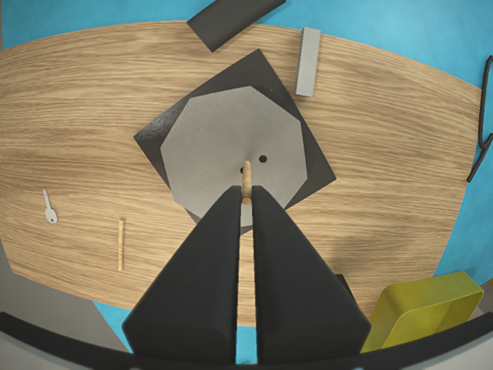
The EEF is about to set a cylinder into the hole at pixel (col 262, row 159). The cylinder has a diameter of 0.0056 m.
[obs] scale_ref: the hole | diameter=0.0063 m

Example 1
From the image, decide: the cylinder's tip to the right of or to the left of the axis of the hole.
Left

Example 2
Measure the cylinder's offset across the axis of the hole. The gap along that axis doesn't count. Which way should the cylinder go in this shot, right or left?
It should go right.

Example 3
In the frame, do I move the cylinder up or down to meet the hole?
up

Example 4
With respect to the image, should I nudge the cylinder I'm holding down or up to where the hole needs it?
up

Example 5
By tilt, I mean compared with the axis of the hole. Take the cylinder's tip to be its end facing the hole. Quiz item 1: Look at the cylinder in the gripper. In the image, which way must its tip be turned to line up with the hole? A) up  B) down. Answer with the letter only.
B

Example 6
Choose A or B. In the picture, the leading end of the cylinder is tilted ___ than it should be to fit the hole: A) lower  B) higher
B

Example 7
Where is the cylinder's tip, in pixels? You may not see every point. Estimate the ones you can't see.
(246, 163)

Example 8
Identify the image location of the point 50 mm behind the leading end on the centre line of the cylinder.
(246, 188)

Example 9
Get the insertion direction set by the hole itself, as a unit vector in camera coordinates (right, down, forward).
[0.00, -0.31, 0.95]

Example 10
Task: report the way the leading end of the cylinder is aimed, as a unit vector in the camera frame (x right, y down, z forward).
[0.00, -0.37, 0.93]

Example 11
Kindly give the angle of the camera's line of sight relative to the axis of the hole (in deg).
12.9 degrees

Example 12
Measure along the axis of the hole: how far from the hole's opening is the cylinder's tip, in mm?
Hard to tell when looking along the axis: roughly 0 to 8 mm. A side view would help.

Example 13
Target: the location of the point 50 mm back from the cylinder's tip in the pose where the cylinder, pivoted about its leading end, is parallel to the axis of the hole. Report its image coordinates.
(246, 183)

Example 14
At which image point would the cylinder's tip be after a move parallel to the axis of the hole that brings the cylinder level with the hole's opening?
(246, 163)
